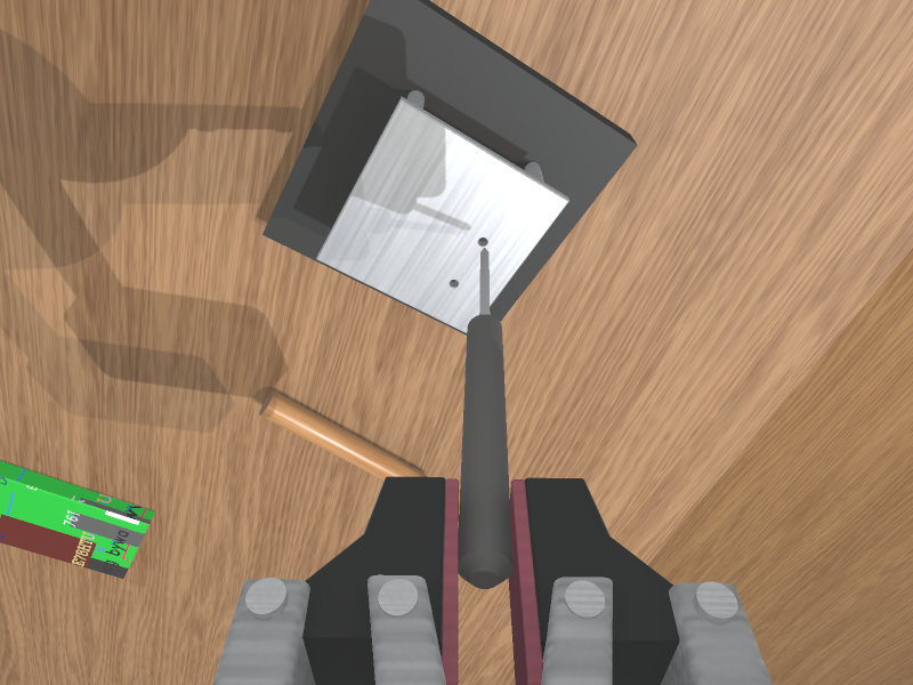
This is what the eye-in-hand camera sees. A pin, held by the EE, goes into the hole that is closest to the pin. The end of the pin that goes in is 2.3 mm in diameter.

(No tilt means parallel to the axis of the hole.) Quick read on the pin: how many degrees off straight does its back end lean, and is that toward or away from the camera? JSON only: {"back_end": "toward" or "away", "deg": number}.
{"back_end": "toward", "deg": 3.2}

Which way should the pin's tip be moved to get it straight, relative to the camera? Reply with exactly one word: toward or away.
toward

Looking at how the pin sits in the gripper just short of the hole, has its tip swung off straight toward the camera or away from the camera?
Its tip has swung 3.2° away from the camera.

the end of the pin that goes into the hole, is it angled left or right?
right

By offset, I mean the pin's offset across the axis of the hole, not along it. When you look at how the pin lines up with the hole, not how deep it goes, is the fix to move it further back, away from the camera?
Yes

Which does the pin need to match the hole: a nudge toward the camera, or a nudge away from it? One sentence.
It needs a nudge away from the camera.

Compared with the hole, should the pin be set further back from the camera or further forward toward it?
Further back
